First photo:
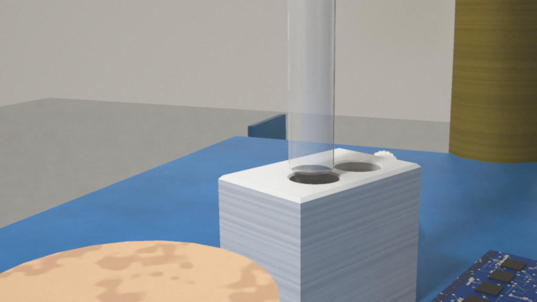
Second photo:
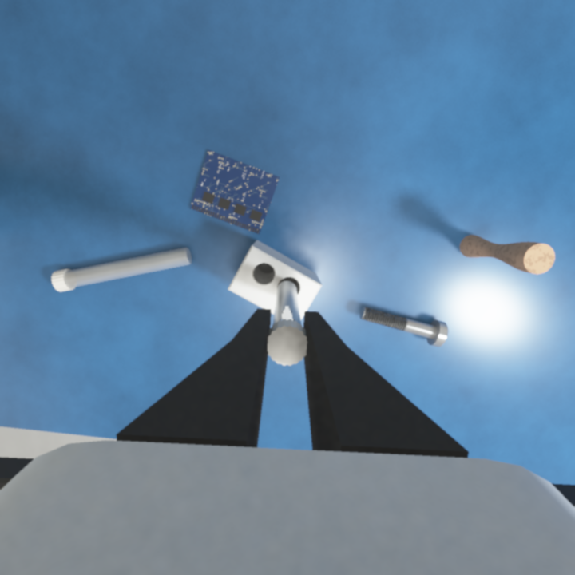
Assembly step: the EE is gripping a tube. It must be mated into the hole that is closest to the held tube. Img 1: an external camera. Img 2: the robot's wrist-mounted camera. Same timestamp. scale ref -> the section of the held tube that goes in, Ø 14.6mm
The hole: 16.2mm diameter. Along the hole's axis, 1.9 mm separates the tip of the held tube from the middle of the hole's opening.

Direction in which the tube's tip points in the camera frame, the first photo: [0.01, 0.98, 0.22]
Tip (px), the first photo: (311, 169)
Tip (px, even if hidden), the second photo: (286, 290)
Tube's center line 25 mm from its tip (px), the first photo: (311, 92)
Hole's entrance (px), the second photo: (289, 287)
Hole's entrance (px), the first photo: (314, 177)
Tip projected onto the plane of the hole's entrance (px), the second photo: (286, 289)
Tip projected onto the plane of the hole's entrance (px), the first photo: (311, 175)
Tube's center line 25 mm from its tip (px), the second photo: (286, 298)
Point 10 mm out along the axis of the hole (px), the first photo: (314, 146)
